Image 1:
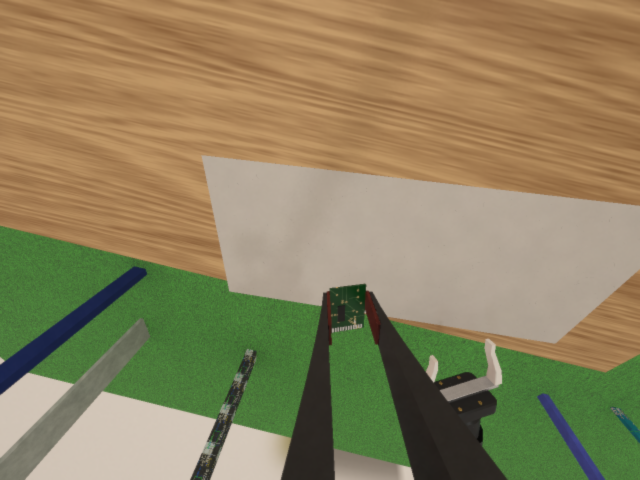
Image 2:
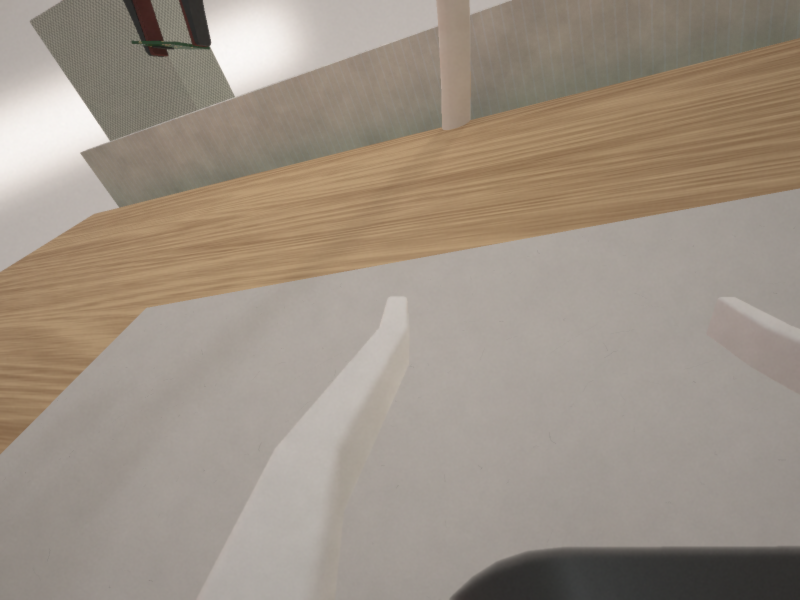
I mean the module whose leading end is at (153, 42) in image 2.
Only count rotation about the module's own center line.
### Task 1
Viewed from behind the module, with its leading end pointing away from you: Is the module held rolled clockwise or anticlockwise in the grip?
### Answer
Anticlockwise

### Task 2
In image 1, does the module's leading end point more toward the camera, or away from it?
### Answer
Away
